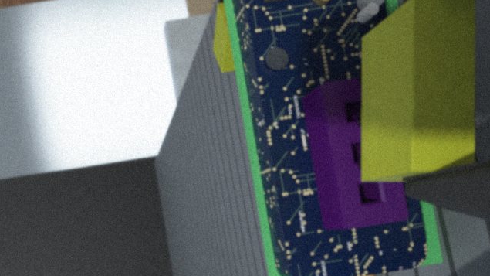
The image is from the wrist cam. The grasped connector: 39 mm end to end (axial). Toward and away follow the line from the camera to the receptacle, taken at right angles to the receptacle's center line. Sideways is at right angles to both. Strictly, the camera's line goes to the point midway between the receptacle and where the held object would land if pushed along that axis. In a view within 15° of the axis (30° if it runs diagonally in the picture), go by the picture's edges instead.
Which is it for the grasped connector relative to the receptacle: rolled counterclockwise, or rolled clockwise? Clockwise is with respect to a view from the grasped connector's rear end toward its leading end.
clockwise

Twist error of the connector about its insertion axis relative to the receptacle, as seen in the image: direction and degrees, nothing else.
clockwise 9.3°

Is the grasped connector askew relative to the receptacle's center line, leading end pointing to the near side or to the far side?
far side

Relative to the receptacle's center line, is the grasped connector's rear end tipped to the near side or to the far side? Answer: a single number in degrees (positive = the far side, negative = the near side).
-3.3
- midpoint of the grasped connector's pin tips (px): x=364, y=120
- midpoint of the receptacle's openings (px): x=364, y=151
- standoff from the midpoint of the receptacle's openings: 3.3 mm
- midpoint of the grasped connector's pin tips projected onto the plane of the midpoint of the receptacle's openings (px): x=359, y=122
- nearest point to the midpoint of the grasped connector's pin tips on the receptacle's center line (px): x=369, y=149
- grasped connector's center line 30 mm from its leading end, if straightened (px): x=428, y=91
